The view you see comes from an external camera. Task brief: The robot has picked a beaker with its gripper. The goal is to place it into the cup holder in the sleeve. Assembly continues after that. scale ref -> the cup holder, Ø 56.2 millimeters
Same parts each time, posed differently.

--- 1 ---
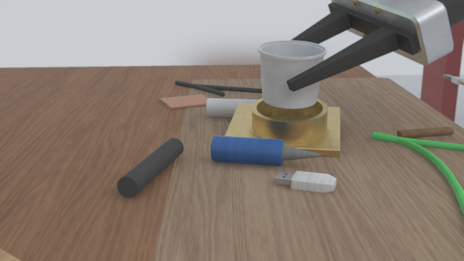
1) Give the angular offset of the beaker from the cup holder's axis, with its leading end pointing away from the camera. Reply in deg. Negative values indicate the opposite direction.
-2
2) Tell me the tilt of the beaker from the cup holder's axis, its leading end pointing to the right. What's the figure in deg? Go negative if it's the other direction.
-2
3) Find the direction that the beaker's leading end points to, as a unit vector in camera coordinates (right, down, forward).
[-0.01, 0.92, 0.39]
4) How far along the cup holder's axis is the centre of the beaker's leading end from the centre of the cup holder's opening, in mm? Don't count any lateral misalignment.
6.9 mm

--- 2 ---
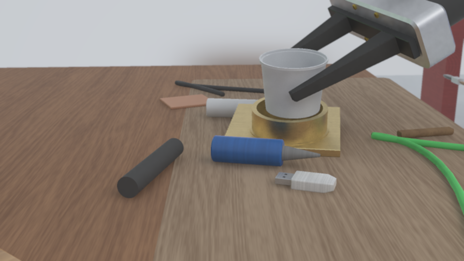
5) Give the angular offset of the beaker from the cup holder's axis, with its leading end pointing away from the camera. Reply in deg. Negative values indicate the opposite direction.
0
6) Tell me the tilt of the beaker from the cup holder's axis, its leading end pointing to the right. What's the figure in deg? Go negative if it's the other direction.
0
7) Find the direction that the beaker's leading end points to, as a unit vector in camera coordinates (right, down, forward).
[0.03, 0.91, 0.41]
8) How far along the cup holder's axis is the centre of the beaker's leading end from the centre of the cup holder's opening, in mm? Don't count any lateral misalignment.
0.2 mm

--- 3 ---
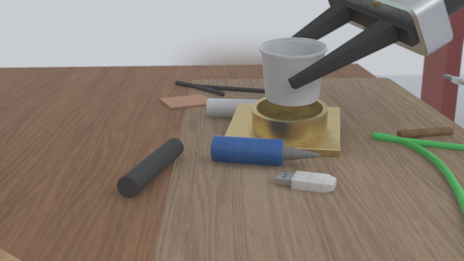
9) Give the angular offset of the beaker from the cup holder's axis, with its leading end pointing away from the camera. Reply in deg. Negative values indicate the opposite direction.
0
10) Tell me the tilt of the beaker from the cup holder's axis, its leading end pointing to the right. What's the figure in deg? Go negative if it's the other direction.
0
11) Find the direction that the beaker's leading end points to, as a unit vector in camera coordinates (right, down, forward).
[0.03, 0.91, 0.41]
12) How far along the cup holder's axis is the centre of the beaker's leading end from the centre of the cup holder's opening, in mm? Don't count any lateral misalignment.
7.2 mm

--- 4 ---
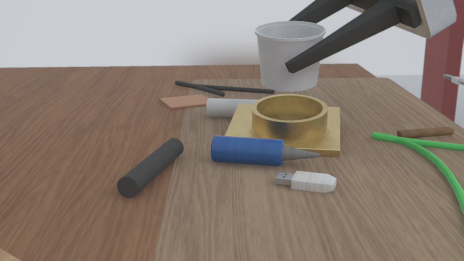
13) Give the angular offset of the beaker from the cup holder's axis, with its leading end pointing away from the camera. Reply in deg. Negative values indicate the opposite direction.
0
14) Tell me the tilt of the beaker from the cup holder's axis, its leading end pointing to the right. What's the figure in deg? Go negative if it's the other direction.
0
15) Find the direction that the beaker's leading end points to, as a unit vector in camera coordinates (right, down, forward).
[0.03, 0.91, 0.42]
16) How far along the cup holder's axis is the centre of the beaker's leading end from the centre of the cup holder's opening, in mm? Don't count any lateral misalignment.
24.4 mm

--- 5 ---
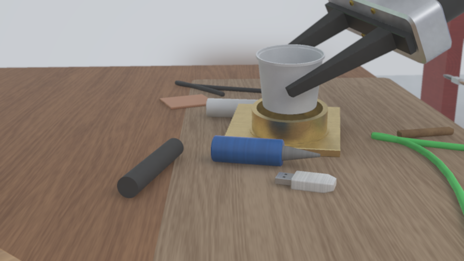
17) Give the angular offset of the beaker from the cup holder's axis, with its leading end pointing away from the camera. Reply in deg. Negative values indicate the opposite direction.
0
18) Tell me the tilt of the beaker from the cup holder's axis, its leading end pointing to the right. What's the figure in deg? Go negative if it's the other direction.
0
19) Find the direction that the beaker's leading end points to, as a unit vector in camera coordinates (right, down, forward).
[0.03, 0.91, 0.41]
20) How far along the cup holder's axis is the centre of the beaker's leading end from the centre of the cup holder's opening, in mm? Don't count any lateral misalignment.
3.1 mm
